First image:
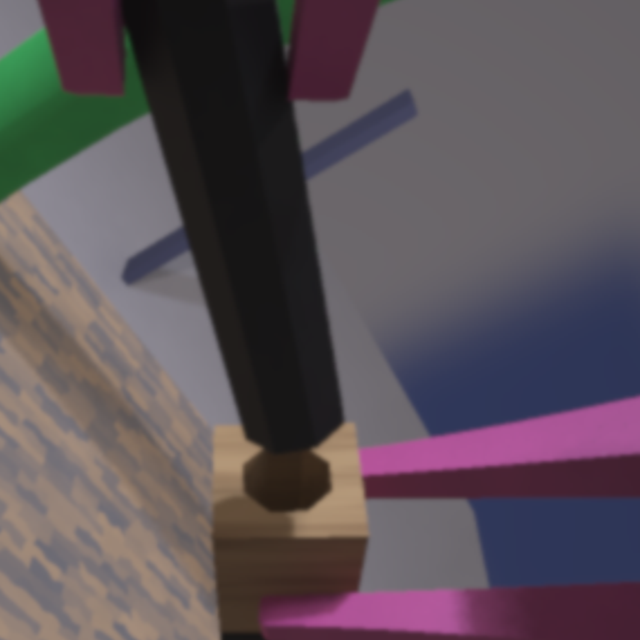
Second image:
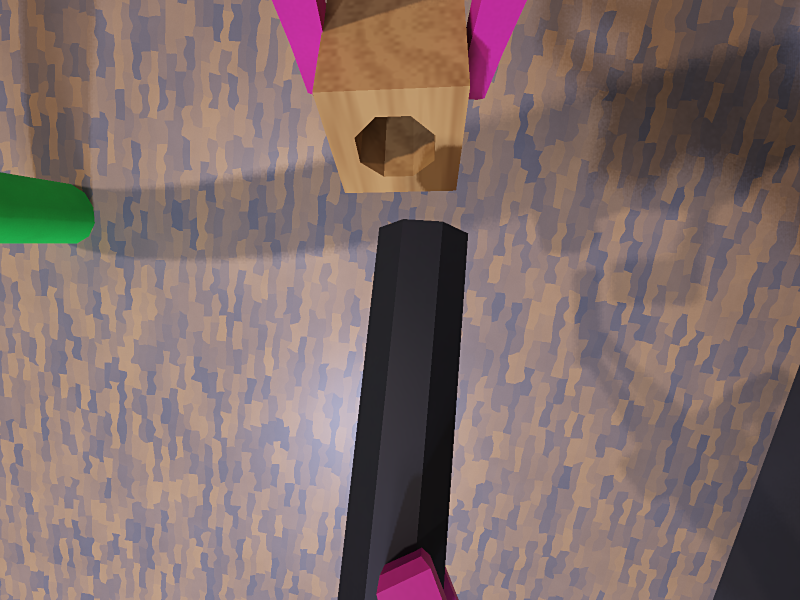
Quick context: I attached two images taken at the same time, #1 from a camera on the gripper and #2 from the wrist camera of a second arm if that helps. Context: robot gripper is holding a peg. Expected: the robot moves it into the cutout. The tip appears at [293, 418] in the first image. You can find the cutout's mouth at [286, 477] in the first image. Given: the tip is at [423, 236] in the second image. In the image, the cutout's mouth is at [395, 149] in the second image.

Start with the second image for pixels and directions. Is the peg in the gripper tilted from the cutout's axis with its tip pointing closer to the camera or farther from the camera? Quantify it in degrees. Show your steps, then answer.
If it were straight, the peg would be seen about 59° from end-on
It's seen about 70° from end-on
Its tail end leans 70 - 59 = 11° farther from the camera, so its tip points closer to the camera
=> Closer, 11 degrees
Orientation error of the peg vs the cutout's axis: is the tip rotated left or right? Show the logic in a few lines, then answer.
Tip at [423, 236]
50 mm back along its center line: [396, 529]
If it were straight, that would be at [423, 559]
The difference has a component of 26.0 px left
At about 6.73 px/mm, that's 26.0 / 6.73 = 3.9 mm
Its tail end leans asin(3.9 / 50) = 4° that way, so its tip points right
=> Right
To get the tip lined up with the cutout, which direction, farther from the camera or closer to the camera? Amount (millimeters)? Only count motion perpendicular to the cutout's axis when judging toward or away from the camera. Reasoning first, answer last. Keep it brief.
The second image: tip at [423, 236], cutout at [395, 149]
The first image: tip at [293, 418], cutout at [286, 477]
Let g be the gap along the axis, d the offset away from the second image's camera, and s the offset to the right in the second image
s ≈ 5.7 mm
In the second image it looks 14.7 mm out along the axis: 0.72 g + 0.7 d - 0.03 s = 14.7
In the first image it looks 0.7 mm across the axis (right is positive): -1.0 d + 0.02 s = 0.7
Solving: g = 21.2 mm, d = -0.6 mm
=> Farther, 0.6 mm
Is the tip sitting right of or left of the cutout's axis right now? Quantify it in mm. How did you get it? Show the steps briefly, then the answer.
Tip at [423, 236], cutout at [395, 149]
Gap along the axis ≈ 21.3 mm
Pushed straight in, it lands at [423, 147]
Its miss has a component of 27.3 px right
Scale that way ≈ 4.79 px/mm
Offset = 27.3 / 4.79 = 5.7 mm
=> Right, 5.7 mm
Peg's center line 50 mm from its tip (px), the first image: [219, 89]
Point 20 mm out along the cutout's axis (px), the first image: [290, 399]
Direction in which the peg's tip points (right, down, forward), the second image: [0.10, -0.98, 0.16]
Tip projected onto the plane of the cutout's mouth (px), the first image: [289, 501]
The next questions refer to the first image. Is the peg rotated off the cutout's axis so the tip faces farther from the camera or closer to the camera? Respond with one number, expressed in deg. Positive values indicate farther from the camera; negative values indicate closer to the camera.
-4
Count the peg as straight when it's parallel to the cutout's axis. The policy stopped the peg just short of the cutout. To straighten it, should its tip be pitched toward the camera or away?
Its tip should be pitched away from the camera.
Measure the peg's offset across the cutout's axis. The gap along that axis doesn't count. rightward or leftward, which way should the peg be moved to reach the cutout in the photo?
leftward
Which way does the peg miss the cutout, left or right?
right
